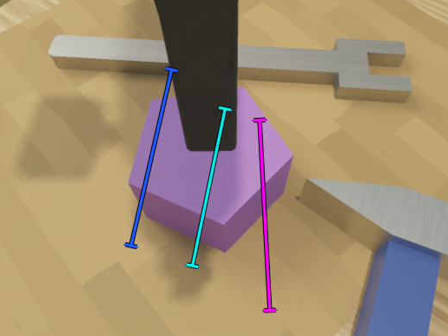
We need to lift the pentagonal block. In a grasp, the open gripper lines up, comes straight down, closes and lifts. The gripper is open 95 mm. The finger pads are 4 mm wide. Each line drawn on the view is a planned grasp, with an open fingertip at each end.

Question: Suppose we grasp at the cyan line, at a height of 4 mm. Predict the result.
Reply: It's held firmly, and lifts cleanly.
